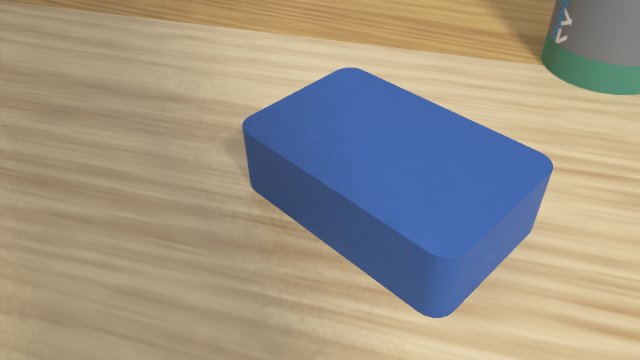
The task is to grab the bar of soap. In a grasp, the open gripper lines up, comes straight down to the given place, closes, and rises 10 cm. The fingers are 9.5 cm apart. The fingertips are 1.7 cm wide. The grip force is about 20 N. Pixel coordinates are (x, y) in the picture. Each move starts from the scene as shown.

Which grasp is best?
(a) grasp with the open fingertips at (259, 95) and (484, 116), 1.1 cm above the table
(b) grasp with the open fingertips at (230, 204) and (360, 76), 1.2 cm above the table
(b)
